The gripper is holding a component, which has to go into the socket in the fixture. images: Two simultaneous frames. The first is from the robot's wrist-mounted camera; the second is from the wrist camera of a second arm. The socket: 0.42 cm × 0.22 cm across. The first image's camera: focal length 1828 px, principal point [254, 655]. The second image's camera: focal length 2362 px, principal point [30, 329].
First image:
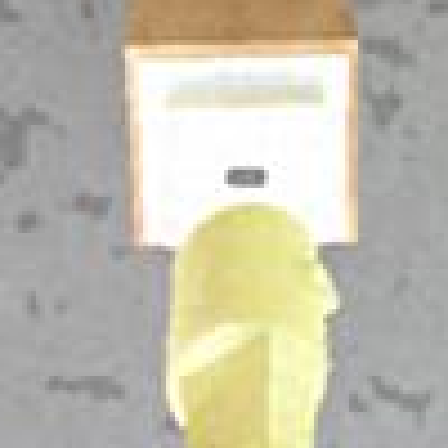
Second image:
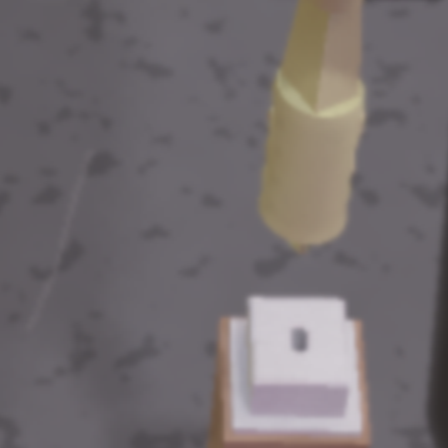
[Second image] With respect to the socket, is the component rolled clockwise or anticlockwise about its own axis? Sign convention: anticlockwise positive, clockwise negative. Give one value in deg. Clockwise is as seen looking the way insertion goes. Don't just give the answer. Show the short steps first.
Across its leading end, its midline runs from [291, 245] to [304, 240]
Matched to the socket, that would run from [290, 242] to [305, 243]
So it's rolled about 30° anticlockwise
=> +30
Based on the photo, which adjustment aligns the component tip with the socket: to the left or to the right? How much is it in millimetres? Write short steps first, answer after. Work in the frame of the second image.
Leading end at [297, 242], socket at [299, 339]
Gap along the axis ≈ 18.4 mm
Pushed straight in, it lands at [284, 341]
Its miss has a component of 14.4 px to the left
Scale that way ≈ 8.03 px/mm
Offset = 14.4 / 8.03 = 1.8 mm
=> right, 1.8 mm
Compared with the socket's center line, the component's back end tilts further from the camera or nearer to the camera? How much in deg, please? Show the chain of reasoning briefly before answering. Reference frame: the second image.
Leading end at [297, 242]
30 mm back along its center line: [322, 61]
If it were straight, that would be at [322, 59]
The difference has a component of 2.7 px nearer to the camera
At about 6.29 px/mm, that's 2.7 / 6.29 = 0.4 mm
Its back end leans asin(0.4 / 30) = 1° that way, so its leading end points further from the camera
=> nearer, 1 deg
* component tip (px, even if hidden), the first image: [244, 236]
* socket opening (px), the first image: [246, 178]
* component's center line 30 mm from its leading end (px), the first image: [247, 411]
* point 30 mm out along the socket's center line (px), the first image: [254, 320]
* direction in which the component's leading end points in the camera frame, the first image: [-0.01, -0.56, 0.83]
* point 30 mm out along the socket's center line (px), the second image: [322, 173]
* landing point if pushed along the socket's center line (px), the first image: [240, 156]
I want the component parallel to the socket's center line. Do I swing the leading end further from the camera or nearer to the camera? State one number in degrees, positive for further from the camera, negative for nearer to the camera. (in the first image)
0
